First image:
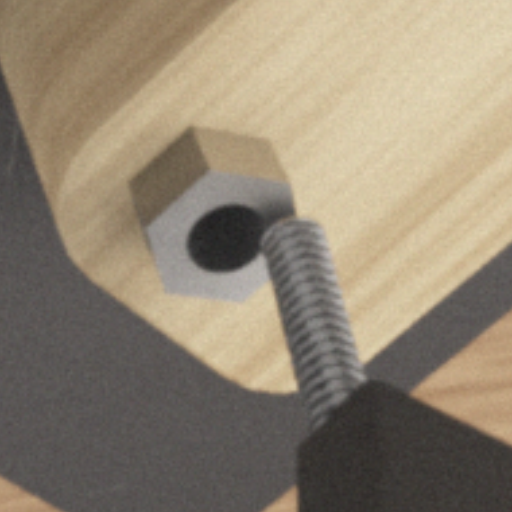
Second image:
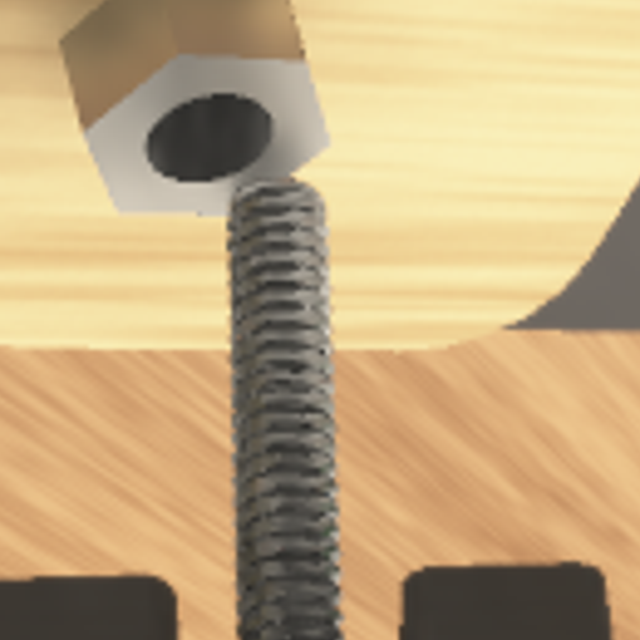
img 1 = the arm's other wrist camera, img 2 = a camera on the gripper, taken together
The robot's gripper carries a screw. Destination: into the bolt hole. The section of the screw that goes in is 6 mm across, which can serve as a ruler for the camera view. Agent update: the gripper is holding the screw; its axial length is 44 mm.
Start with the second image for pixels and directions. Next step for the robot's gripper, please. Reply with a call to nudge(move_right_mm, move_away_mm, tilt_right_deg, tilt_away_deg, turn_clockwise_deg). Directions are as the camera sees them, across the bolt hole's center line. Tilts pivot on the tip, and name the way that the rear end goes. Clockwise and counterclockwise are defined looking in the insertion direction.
nudge(-2.7, -4.7, 12, 1, 0)
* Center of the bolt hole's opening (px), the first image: [227, 239]
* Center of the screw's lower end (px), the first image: [292, 237]
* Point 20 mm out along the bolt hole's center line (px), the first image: [293, 385]
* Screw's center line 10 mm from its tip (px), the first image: [315, 324]
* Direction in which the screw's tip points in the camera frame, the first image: [-0.23, -0.85, 0.48]
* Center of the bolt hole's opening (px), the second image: [209, 139]
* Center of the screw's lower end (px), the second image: [277, 204]
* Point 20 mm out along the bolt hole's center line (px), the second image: [289, 428]
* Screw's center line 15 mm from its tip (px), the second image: [283, 424]
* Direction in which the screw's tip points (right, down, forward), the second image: [-0.04, -0.91, 0.41]
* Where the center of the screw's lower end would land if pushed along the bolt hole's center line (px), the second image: [268, 176]
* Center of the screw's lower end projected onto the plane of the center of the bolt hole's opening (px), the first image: [285, 223]
